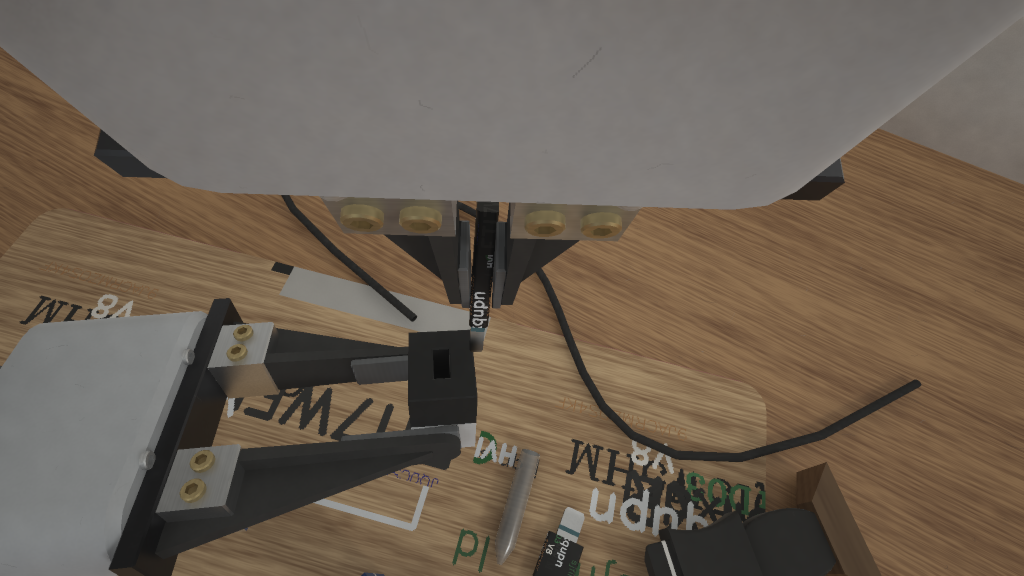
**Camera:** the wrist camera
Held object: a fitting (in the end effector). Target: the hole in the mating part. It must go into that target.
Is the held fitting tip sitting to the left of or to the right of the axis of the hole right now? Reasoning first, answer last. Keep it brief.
Tip at (476, 343), hole at (441, 362)
Gap along the axis ≈ 5.3 mm
Pushed straight in, it lands at (475, 354)
Its miss has a component of 34.0 px to the right
Scale that way ≈ 3.48 px/mm
Offset = 34.0 / 3.48 = 9.8 mm
=> right
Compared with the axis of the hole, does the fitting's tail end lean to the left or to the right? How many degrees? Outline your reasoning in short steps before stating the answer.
Tip at (476, 343)
30 mm back along its center line: (483, 254)
If it were straight, that would be at (479, 265)
The difference has a component of 4.3 px to the right
At about 4.04 px/mm, that's 4.3 / 4.04 = 1.1 mm
Its tail end leans asin(1.1 / 30) = 2° that way, so its tip points to the left
=> right, 2°
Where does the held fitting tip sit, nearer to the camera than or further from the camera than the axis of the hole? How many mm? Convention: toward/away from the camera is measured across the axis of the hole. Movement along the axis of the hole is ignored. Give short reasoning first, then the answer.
Tip at (476, 343), hole at (441, 362)
Gap along the axis ≈ 5.3 mm
Pushed straight in, it lands at (475, 354)
Its miss has a component of 8.1 px further from the camera
Scale that way ≈ 2.79 px/mm
Offset = 8.1 / 2.79 = 2.9 mm
=> further, 2.9 mm
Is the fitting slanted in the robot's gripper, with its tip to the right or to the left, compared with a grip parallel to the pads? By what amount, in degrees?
left, 3°
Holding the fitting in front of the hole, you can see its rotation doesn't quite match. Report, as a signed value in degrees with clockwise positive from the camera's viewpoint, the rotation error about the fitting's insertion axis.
+6 degrees
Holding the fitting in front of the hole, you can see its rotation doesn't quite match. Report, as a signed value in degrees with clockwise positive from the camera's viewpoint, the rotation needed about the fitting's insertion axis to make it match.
-6 degrees
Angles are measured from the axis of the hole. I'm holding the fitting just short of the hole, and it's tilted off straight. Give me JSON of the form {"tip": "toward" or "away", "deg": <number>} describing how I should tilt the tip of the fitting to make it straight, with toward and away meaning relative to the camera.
{"tip": "away", "deg": 9}
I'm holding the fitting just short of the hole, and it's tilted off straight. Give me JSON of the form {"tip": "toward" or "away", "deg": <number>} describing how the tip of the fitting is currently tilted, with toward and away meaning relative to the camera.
{"tip": "toward", "deg": 9}
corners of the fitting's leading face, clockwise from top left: (471, 334), (481, 334), (481, 352), (470, 351)
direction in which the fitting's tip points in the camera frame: [-0.10, 0.81, 0.58]
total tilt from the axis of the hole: 9°
